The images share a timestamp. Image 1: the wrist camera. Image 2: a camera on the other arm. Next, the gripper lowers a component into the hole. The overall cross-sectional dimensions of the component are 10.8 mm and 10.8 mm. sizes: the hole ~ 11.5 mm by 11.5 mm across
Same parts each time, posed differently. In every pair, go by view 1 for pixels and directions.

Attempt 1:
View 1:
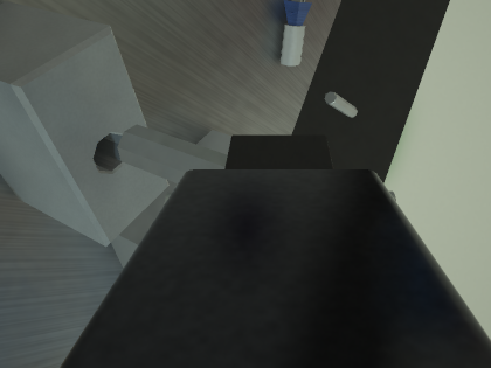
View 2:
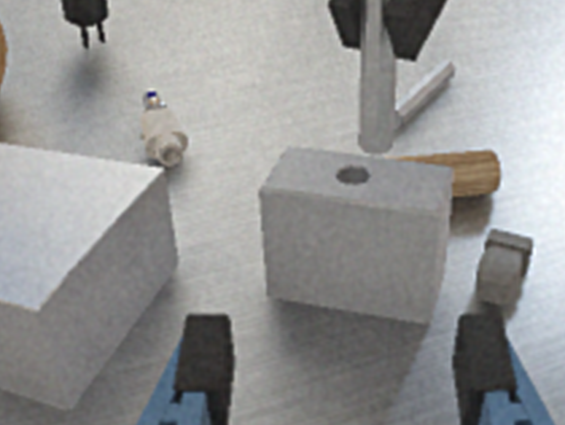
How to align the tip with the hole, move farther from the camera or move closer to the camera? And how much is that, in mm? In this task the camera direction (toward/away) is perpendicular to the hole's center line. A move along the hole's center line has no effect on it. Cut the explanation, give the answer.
Farther, 6 mm
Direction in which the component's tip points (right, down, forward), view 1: [-0.85, -0.28, 0.44]
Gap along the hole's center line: 12 mm

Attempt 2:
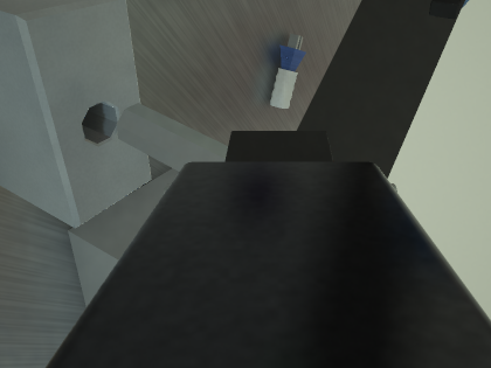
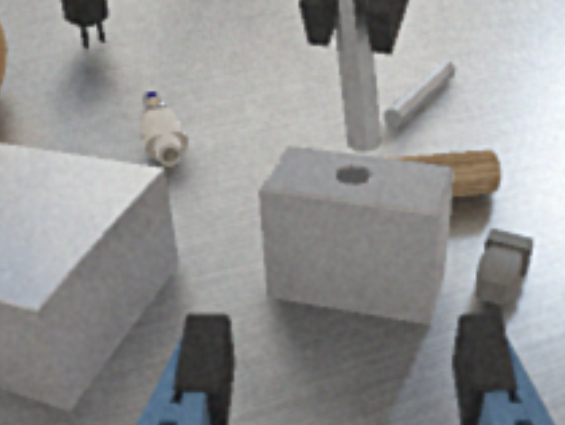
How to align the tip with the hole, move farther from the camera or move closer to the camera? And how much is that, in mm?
Farther, 2 mm
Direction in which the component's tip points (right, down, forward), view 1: [-0.84, -0.40, 0.37]
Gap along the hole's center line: 12 mm

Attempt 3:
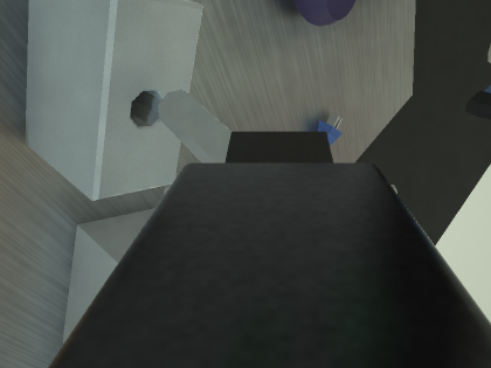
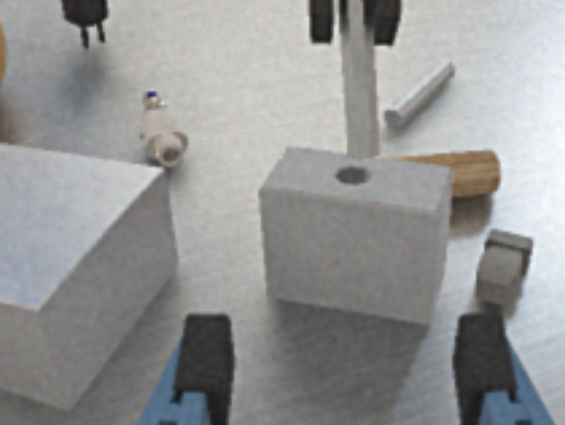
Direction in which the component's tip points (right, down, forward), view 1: [-0.59, -0.51, 0.62]
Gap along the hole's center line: 10 mm
